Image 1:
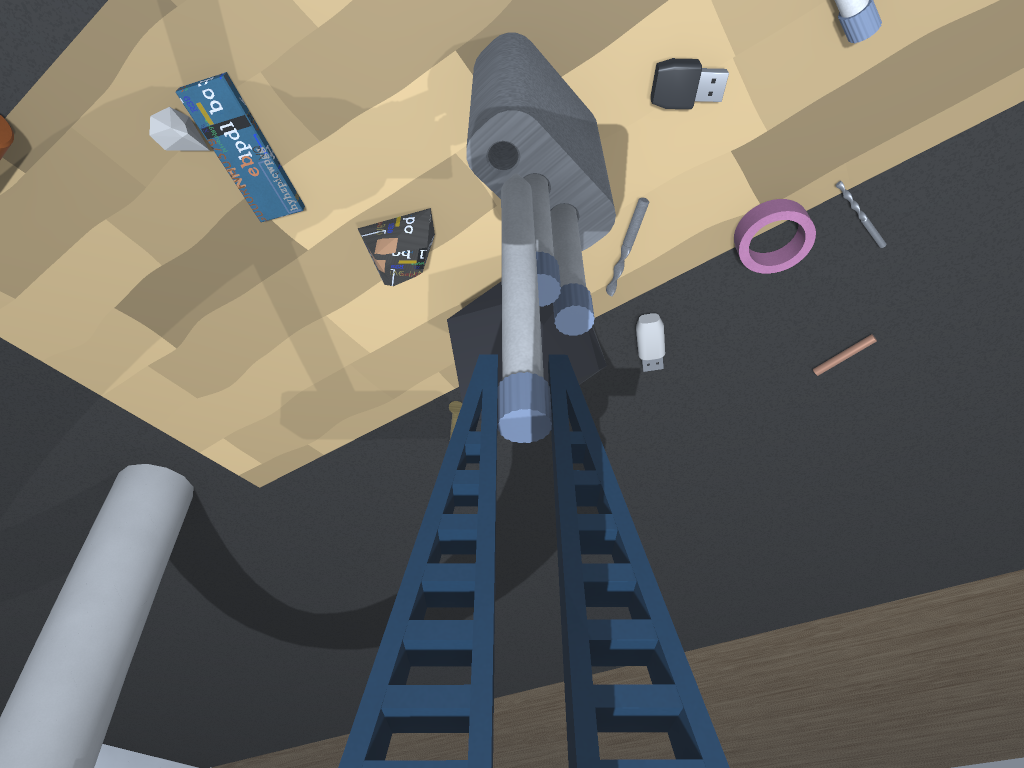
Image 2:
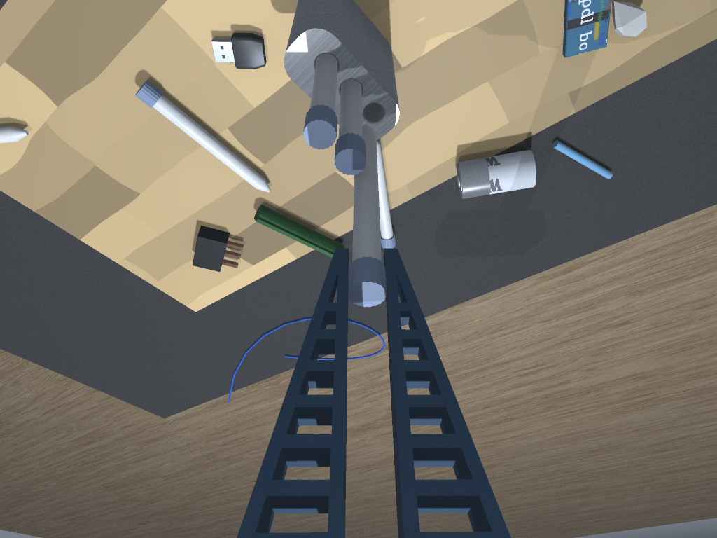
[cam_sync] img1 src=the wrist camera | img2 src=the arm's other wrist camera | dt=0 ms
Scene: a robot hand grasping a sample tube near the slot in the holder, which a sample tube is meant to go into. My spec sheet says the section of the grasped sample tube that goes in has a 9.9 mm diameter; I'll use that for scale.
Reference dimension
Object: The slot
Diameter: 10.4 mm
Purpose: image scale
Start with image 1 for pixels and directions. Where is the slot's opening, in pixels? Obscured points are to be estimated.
[503, 157]

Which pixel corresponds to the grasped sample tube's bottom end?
[515, 176]

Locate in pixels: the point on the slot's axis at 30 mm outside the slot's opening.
[502, 203]

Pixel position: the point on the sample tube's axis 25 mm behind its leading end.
[517, 220]

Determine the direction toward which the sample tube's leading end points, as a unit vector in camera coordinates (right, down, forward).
[-0.01, -0.74, 0.67]

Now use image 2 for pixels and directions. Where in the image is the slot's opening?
[373, 113]

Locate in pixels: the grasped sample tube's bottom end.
[365, 126]

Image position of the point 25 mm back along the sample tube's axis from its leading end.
[365, 155]

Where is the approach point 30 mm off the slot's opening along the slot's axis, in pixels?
[375, 147]

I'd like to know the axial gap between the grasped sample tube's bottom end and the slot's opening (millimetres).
13

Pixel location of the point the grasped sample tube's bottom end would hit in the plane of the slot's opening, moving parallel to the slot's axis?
[365, 112]

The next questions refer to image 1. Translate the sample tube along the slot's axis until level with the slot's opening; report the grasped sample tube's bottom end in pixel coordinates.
[515, 158]

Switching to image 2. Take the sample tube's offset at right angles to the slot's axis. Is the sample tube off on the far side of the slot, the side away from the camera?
No

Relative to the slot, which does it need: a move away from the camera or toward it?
away

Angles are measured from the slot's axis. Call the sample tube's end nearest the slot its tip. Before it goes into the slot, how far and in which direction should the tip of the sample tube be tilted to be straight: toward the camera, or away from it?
2° toward the camera

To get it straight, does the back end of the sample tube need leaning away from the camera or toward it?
Away from the camera

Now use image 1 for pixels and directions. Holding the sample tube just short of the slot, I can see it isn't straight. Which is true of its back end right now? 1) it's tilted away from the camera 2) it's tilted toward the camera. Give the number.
1

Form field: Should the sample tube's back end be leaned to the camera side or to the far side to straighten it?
The back end should be leaned 2° to the camera side.
